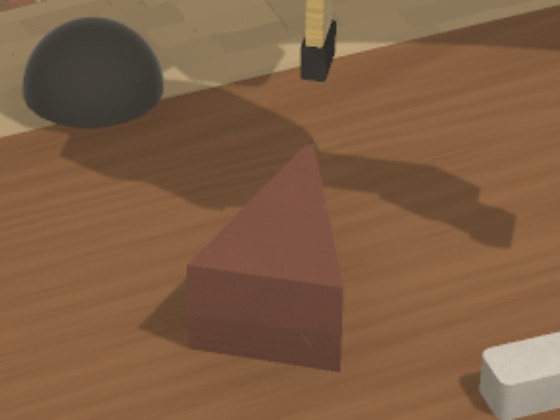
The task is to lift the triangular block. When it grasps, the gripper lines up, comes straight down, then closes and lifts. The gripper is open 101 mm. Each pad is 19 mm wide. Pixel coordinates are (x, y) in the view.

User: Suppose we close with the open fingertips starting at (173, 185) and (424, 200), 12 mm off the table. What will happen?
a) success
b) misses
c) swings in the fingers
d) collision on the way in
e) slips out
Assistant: a
